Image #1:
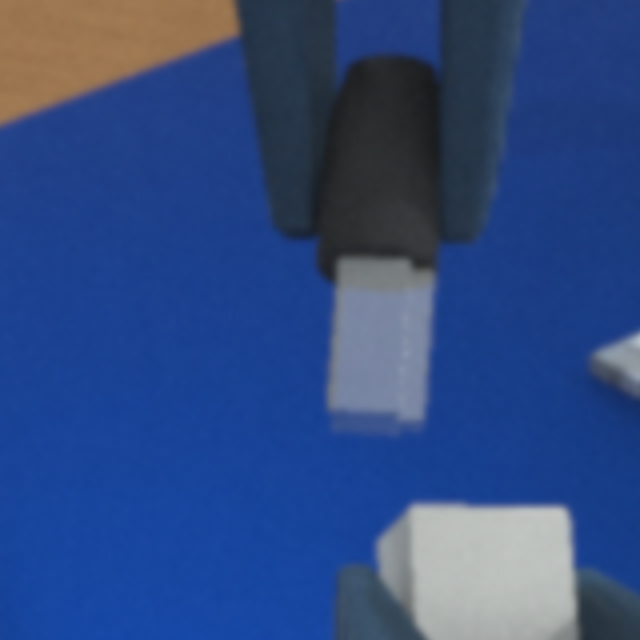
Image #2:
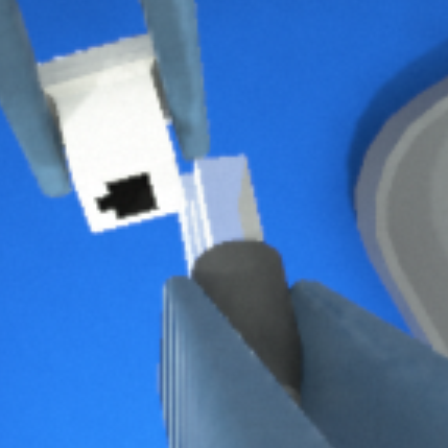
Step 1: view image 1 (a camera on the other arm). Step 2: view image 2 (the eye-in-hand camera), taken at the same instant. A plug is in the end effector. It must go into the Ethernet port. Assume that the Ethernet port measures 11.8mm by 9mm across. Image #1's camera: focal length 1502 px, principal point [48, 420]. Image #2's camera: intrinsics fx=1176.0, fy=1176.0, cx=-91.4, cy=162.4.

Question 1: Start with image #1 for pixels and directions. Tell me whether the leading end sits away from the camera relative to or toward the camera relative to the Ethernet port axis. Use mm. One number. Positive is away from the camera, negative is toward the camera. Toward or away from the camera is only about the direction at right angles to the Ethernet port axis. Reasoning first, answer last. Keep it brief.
Image #1: leading end at [364, 423], Ethernet port at [468, 523]
Image #2: leading end at [217, 182], Ethernet port at [132, 196]
Let g be the gap along the axis, d the offset away from image #1's camera, and s the offset to the right in image #1
s ≈ -9.5 mm
In image #1 it looks 9.9 mm out along the axis: 0.98 g - 0.21 d - 0.01 s = 9.9
In image #2 it looks 0.9 mm out along the axis: 0.85 g + 0.51 d - 0.1 s = 0.9
Solving: g = 7.4 mm, d = -12.4 mm
Final answer: -12.4
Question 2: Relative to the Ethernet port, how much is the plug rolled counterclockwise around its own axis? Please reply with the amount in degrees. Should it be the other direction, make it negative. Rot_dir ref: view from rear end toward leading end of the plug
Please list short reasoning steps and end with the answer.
Across its leading end, its midline runs from [317, 420] to [411, 426]
Matched to the Ethernet port, that would run from [318, 418] to [410, 428]
So it's rolled about 11° clockwise
Final answer: -11
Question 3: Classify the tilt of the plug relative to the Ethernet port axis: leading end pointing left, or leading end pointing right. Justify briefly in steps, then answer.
Leading end at [364, 423]
30 mm back along its center line: [387, 126]
If it were straight, that would be at [353, 139]
The difference has a component of 35.3 px right
At about 10.2 px/mm, that's 35.3 / 10.2 = 3.5 mm
Its rear end leans asin(3.5 / 30) = 7° that way, so its leading end points left
Final answer: Left
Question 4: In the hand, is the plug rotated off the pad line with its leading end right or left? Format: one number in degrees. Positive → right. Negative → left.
1
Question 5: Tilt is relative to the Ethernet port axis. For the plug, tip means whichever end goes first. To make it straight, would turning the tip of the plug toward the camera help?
Yes
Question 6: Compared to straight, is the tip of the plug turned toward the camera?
No
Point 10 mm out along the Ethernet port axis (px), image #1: [462, 428]
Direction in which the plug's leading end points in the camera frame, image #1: [-0.11, 0.98, -0.15]
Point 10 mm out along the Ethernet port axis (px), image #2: [147, 252]
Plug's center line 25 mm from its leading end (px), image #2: [247, 335]
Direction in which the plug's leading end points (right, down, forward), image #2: [0.02, -0.76, 0.64]
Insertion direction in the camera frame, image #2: [-0.11, -0.81, 0.57]
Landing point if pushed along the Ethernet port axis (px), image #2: [203, 140]
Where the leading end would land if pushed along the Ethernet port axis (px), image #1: [367, 499]
